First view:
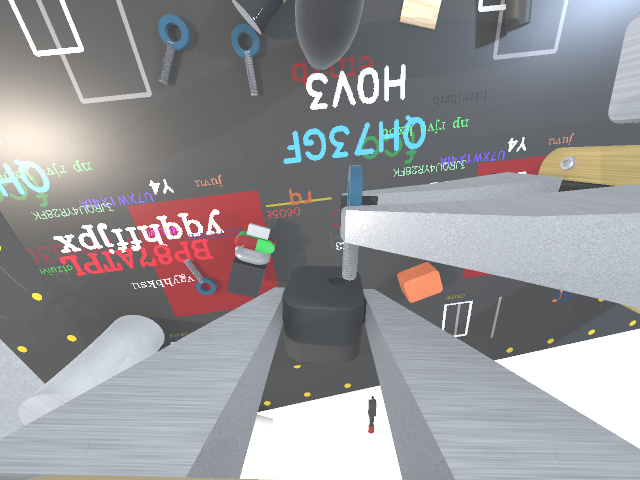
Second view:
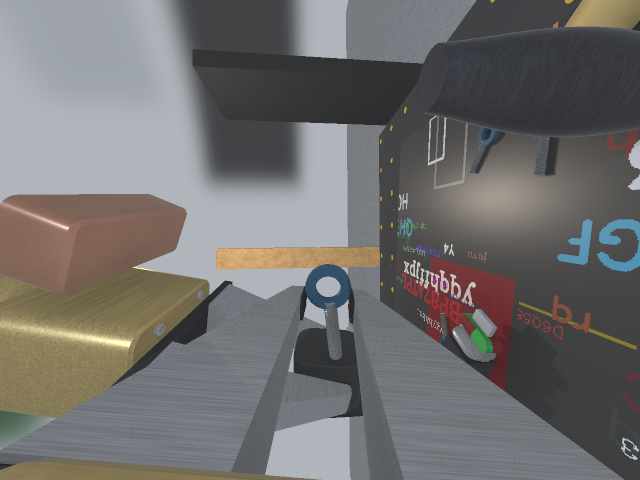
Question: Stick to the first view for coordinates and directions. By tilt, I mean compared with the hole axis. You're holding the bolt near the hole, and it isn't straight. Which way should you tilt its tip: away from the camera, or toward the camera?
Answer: toward

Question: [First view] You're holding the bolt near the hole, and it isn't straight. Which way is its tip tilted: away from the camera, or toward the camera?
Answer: away

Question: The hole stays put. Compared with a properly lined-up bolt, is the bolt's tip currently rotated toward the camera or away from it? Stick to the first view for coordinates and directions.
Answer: The tip is rotated 9.0° away from the camera.

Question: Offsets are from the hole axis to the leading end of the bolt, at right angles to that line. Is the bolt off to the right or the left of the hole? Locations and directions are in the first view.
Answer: It's off to the right.

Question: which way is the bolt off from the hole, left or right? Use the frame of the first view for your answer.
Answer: right
